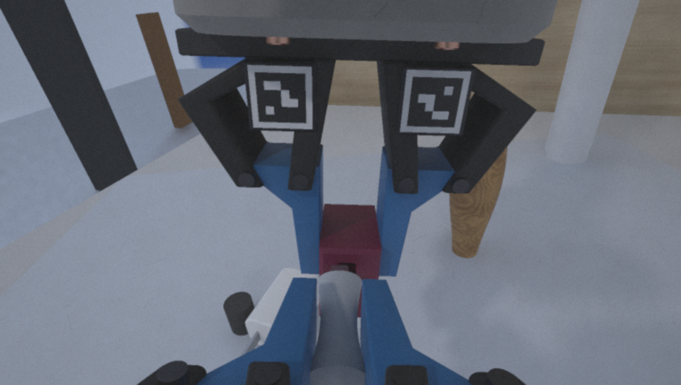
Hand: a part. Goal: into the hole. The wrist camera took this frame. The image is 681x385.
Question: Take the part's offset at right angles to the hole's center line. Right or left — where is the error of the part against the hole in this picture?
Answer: Left
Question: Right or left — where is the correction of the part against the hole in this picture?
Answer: Right
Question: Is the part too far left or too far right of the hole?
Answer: left
